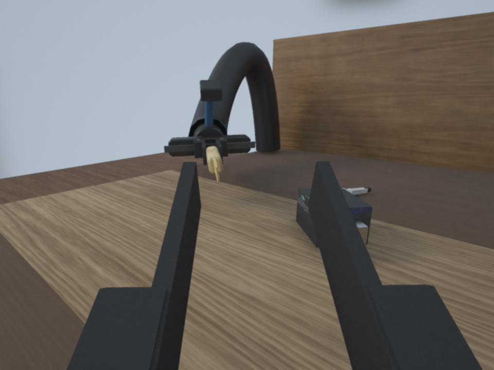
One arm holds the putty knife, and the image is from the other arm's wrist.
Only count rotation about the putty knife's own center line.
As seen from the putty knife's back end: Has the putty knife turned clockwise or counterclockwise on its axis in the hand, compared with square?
Clockwise
